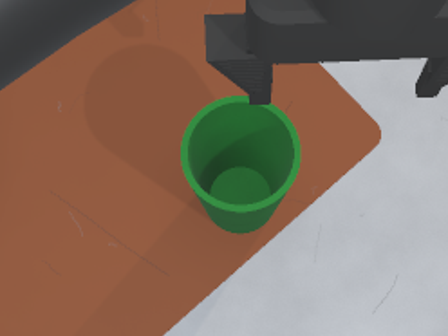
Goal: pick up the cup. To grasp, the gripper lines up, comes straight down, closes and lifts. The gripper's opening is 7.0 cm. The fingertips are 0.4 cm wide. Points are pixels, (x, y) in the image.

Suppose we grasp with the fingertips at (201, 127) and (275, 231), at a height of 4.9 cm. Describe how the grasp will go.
It's held firmly, and lifts cleanly.
